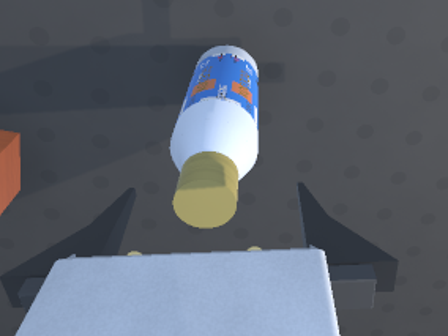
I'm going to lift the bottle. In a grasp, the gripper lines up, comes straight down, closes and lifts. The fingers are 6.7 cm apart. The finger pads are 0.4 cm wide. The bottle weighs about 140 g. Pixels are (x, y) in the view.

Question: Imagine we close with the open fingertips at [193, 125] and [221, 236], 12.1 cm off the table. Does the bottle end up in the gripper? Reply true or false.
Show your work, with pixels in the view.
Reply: Way in: clear.
The fingers overlap it by 1.3 cm from their tips.
Width at the pads: 2.7 cm
Once gripped, the pads press on it head-on.
Weight: about 140 g
Center of mass: [220, 114], 0.1 cm horizontally from the middle of where it's gripped
The pads can hold that.
Answer: true
